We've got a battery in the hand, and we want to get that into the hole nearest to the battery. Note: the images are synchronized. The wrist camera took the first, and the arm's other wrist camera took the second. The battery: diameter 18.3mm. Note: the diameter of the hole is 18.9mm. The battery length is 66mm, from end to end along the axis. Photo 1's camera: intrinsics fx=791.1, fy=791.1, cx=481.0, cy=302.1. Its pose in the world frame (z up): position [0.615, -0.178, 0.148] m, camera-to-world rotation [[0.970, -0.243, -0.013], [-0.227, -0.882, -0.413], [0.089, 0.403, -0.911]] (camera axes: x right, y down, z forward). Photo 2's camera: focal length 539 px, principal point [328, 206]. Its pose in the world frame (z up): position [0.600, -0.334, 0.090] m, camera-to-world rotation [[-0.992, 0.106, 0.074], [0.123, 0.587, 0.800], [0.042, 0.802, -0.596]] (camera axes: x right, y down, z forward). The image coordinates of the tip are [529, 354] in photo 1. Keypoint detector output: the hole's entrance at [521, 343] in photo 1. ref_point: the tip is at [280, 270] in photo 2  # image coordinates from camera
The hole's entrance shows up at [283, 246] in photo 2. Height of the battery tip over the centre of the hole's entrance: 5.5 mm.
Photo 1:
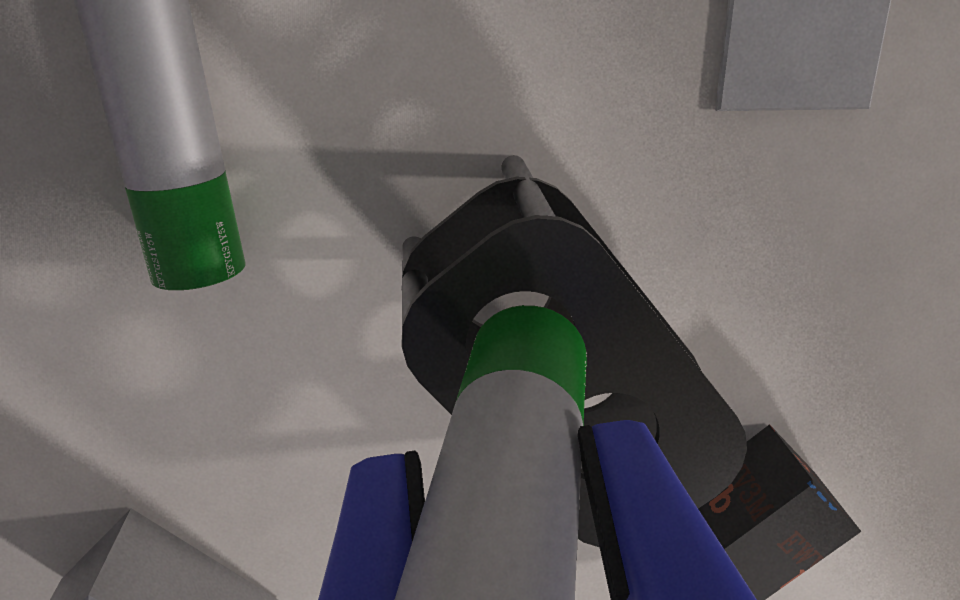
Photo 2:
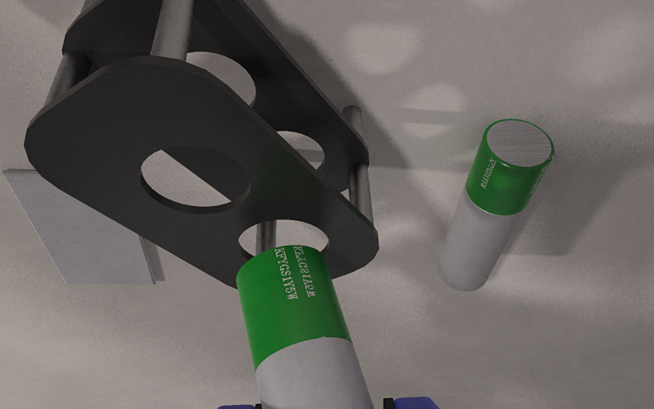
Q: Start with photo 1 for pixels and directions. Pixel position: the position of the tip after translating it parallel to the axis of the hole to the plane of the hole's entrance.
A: [524, 339]

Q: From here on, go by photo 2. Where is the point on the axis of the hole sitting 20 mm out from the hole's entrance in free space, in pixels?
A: [282, 337]

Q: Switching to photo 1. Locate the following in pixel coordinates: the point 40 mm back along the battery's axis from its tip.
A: [499, 526]

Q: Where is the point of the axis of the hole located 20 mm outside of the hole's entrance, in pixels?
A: [540, 405]

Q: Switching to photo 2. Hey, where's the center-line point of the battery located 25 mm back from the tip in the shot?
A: [312, 389]

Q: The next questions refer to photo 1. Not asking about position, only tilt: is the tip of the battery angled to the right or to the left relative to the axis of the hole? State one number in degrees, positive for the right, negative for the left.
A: 14

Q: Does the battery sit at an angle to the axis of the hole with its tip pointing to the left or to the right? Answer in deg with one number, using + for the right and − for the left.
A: 14

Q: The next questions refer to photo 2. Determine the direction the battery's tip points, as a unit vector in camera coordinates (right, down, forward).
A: [-0.27, -0.76, 0.59]

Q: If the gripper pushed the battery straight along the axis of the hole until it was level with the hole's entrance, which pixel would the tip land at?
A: [281, 247]

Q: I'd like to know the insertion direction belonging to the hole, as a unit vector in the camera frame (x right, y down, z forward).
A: [-0.04, -0.80, 0.60]

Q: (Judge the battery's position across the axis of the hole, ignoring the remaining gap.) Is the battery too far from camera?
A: Yes
